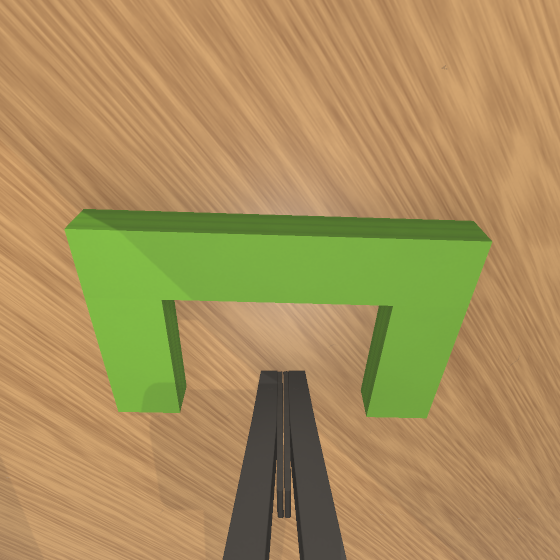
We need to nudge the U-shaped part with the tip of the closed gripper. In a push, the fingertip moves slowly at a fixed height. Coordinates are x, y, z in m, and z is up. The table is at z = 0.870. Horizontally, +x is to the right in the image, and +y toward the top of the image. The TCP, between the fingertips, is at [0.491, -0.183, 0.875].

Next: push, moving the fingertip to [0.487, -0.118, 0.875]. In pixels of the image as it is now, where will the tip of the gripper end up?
[268, 220]

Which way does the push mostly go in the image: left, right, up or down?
up

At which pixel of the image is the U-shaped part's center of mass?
[277, 307]

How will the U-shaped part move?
It slides along with almost no turn.
